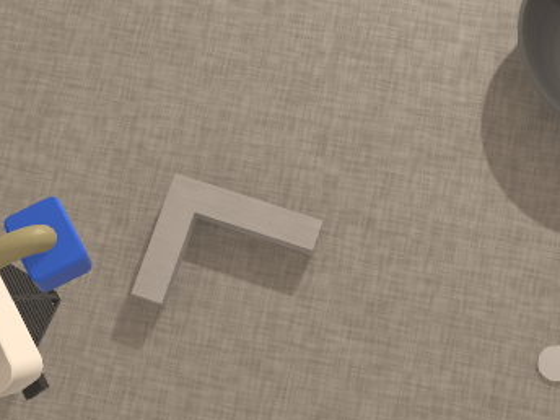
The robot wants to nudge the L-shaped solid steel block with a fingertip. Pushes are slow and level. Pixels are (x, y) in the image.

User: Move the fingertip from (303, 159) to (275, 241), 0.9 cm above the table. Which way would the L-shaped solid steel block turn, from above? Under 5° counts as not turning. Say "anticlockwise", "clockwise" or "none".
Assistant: clockwise
